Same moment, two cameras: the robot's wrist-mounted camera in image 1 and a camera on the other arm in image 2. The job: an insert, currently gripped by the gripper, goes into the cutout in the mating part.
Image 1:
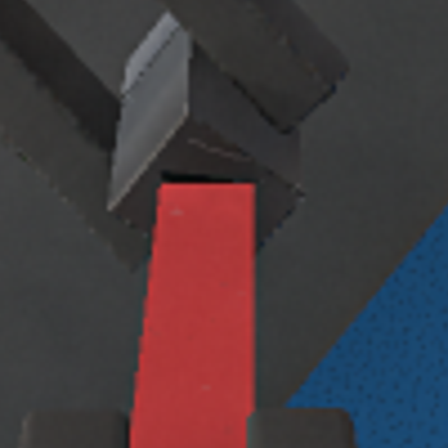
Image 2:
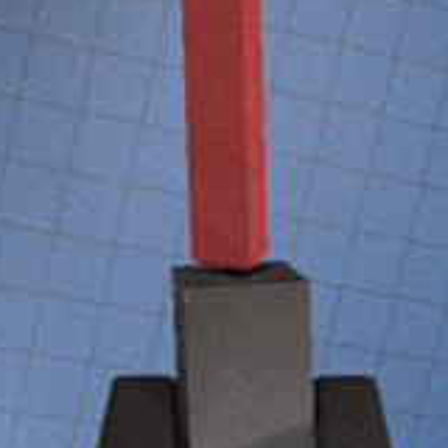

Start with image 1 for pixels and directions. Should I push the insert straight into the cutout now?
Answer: No. Roll the insert 8° clockwise, as seen from its tail end. Then slide it straight in.
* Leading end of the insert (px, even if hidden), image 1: [207, 206]
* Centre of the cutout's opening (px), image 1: [206, 203]
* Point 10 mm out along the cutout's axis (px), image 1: [205, 240]
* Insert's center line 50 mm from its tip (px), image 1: [194, 422]
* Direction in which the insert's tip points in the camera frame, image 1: [0.04, -0.36, 0.93]
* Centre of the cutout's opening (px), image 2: [237, 271]
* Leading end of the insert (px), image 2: [236, 264]
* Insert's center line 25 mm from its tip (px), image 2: [229, 51]
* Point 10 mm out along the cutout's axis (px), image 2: [234, 187]
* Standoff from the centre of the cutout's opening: 1 mm
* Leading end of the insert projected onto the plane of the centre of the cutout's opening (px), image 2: [236, 271]
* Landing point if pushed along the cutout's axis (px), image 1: [207, 203]
